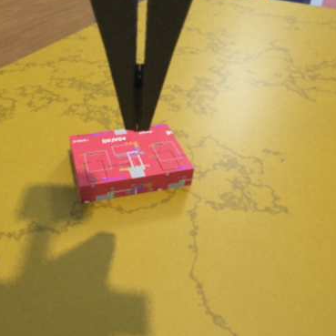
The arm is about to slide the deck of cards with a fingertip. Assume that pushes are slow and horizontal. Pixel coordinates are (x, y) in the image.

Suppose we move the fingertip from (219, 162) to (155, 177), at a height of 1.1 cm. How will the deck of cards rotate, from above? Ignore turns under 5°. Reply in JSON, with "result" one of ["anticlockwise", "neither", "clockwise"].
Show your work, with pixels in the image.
In the image, it goes mostly left.
The center of mass is at (128, 159).
The push's line passes below the center of mass.
Pushing left, below the center of mass, turns it clockwise.
Answer: {"result": "clockwise"}
